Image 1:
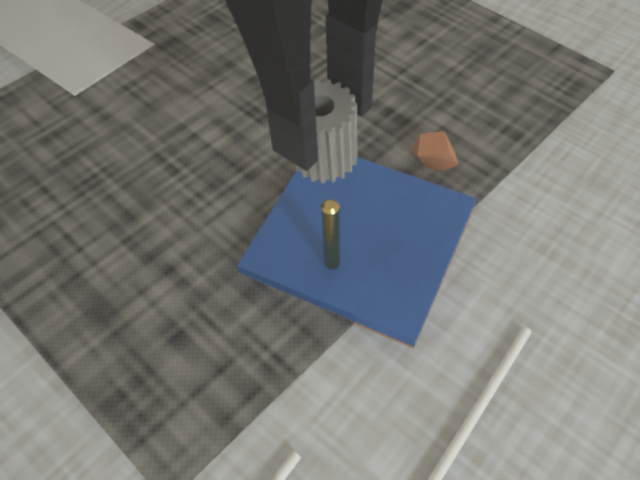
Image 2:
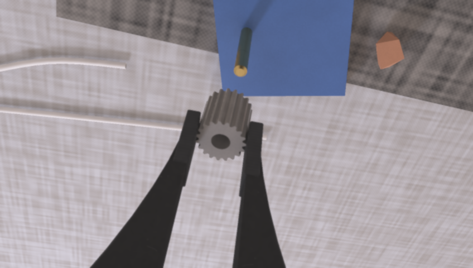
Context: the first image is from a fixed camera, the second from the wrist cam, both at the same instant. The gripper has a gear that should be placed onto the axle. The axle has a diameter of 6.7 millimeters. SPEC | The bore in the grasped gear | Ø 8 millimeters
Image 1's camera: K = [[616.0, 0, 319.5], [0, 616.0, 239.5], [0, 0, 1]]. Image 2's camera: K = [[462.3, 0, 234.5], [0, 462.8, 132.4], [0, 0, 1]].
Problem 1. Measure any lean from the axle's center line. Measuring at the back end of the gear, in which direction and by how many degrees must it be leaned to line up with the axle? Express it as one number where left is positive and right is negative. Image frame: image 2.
-2°
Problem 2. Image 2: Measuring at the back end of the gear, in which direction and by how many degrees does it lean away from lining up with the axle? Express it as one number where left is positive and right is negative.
+2°
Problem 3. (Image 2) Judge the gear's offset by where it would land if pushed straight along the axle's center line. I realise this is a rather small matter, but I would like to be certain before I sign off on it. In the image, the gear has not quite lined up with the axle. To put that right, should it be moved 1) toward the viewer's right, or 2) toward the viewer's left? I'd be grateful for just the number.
1
